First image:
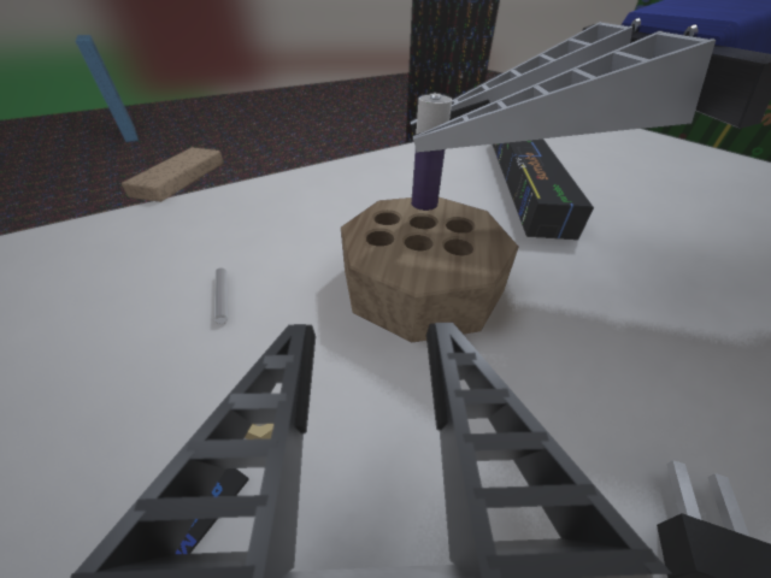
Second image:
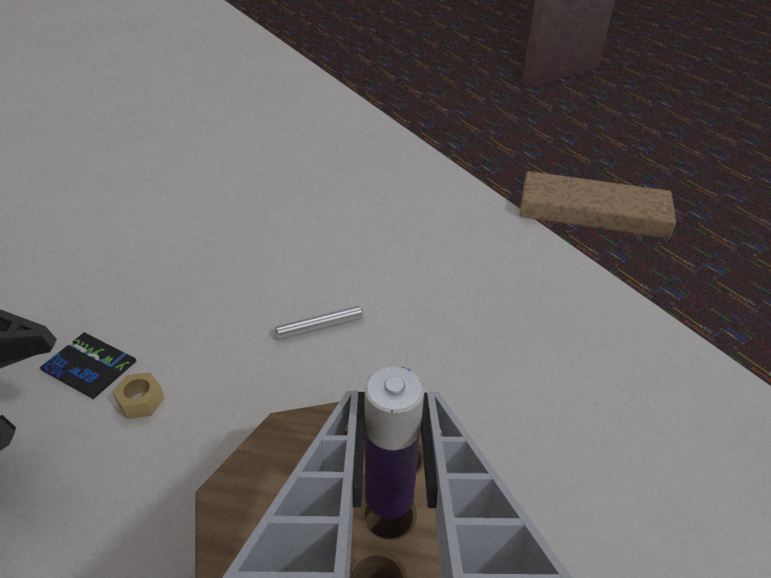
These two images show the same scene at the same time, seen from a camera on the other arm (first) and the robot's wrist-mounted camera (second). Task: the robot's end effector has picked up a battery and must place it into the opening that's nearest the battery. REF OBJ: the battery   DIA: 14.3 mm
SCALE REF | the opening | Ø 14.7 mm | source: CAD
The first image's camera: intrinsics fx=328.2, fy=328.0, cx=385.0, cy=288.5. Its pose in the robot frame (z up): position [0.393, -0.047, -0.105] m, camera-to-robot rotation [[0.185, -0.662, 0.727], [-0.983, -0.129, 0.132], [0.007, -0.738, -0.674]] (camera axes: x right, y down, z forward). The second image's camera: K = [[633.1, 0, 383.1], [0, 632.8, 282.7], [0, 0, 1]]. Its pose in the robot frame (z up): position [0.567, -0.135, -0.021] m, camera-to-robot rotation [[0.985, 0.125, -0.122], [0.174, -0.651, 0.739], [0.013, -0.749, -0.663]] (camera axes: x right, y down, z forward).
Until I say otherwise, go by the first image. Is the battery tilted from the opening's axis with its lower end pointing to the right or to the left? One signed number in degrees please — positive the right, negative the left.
0
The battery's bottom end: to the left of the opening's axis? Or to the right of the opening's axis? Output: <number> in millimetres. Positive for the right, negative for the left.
0
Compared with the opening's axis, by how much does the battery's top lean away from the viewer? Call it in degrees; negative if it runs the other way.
0
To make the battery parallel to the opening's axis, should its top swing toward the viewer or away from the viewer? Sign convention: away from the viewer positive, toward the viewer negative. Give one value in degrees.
0
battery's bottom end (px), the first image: [424, 204]
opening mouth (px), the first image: [422, 220]
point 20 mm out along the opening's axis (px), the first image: [426, 186]
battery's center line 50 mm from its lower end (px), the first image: [435, 98]
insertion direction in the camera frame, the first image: [-0.01, 0.74, 0.67]
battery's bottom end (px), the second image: [389, 495]
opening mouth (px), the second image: [388, 513]
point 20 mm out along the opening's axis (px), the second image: [390, 477]
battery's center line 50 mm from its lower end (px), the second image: [394, 387]
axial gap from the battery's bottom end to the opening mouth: 10 mm
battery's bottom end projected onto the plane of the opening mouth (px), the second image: [388, 513]
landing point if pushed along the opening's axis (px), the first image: [422, 220]
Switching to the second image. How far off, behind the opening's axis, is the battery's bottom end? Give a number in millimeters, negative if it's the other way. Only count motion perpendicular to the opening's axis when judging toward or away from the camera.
0
